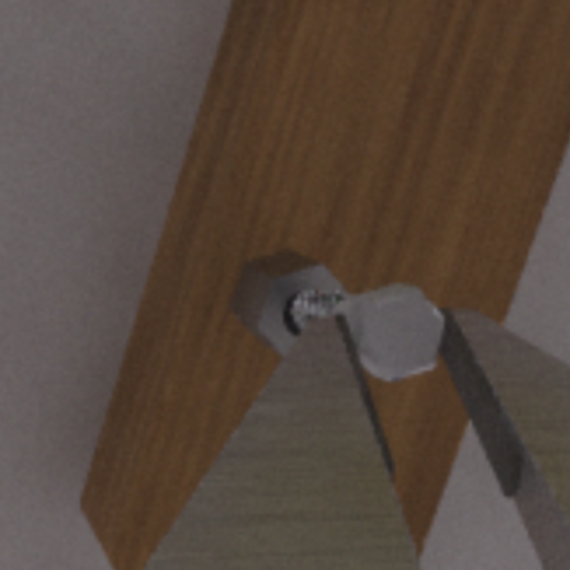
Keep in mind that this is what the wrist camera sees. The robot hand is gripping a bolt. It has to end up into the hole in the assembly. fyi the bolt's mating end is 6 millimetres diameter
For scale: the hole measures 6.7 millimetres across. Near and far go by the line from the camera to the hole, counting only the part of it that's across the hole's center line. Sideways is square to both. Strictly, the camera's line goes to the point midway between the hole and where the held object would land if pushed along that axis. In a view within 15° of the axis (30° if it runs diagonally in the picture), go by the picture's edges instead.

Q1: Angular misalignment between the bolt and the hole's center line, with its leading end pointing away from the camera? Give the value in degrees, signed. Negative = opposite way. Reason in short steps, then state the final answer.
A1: Leading end at x=312, y=310
20 mm back along its center line: x=384, y=329
If it were straight, that would be at x=384, y=350
The difference has a component of 9.8 px toward the camera
At about 7.76 px/mm, that's 9.8 / 7.76 = 1.3 mm
Its rear end leans asin(1.3 / 20) = 4° that way, so its leading end points away from the camera
So: +4
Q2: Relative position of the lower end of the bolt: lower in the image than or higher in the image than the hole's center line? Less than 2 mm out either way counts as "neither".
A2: neither
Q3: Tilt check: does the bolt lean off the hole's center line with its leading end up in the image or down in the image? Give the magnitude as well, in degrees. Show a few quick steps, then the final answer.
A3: Leading end at x=312, y=310
20 mm back along its center line: x=384, y=329
If it were straight, that would be at x=384, y=350
The difference has a component of 18.6 px up in the image
At about 8.82 px/mm, that's 18.6 / 8.82 = 2.1 mm
Its rear end leans asin(2.1 / 20) = 6° that way, so its leading end points down in the image
So: 6° down
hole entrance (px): x=306, y=313
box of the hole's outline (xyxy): [283, 289, 329, 337]
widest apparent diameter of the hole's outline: 50 px
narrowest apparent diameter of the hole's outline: 45 px
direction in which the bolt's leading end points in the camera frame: [-0.20, -0.09, 0.97]
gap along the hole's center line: 3.2 mm
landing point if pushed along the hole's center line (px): x=302, y=304
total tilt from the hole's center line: 7°
